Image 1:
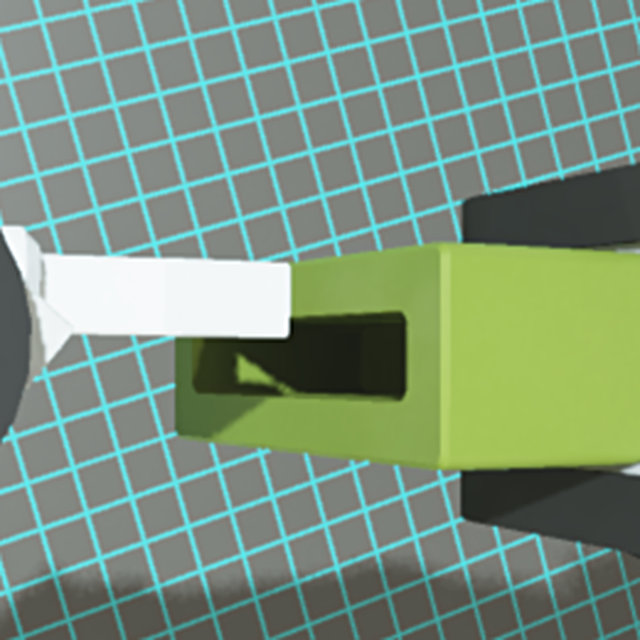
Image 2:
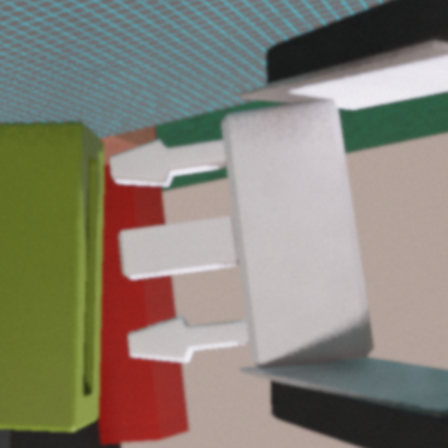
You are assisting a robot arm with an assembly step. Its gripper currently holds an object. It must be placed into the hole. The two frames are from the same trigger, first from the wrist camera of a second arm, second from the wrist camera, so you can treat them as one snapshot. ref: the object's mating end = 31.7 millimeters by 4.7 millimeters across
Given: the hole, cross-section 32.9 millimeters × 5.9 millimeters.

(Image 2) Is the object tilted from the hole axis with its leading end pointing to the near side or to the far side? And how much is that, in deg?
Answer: Near side, 0.6°
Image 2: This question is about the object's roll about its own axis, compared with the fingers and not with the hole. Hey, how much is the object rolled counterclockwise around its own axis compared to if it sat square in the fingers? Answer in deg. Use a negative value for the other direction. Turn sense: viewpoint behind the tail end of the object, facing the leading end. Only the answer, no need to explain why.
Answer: -7.8
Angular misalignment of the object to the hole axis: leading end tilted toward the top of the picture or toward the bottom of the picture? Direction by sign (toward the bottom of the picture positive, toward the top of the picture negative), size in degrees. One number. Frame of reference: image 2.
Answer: 7.7
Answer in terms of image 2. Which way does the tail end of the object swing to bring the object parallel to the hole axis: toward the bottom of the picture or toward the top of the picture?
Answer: Down
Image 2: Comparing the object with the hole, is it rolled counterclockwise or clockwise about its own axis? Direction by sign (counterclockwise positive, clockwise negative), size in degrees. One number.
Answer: -2.6
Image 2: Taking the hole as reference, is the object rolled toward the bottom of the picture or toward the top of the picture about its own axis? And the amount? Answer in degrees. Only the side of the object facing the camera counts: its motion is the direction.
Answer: Up, 2.6°
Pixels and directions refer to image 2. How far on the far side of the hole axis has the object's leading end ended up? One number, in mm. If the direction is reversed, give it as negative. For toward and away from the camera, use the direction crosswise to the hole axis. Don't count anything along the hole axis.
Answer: 4
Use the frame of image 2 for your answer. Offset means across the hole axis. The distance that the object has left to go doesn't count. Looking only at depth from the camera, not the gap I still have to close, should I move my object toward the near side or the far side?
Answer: Toward the near side.
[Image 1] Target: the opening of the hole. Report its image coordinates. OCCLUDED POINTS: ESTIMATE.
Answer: (284, 357)
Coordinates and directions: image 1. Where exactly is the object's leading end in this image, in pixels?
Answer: (221, 300)
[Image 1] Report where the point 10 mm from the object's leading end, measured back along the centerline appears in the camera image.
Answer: (87, 296)
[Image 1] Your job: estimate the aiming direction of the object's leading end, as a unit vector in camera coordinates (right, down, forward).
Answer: [0.94, 0.01, 0.34]
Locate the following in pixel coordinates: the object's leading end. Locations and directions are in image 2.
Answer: (123, 255)
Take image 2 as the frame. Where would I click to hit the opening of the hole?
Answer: (90, 275)
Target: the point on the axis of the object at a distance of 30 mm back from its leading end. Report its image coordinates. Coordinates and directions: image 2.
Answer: (335, 227)
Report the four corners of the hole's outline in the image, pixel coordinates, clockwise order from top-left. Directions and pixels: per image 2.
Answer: (88, 154), (98, 162), (93, 393), (82, 397)
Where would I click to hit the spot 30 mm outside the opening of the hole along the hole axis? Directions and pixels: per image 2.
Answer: (311, 277)
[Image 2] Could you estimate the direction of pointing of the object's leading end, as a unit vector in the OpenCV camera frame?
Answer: [-0.98, 0.13, 0.15]
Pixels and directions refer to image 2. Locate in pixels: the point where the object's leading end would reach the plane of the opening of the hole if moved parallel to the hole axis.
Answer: (98, 255)
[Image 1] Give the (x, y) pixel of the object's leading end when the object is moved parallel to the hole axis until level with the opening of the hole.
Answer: (265, 301)
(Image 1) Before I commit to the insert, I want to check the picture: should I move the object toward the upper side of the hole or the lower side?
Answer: Move it toward the lower side in the picture.
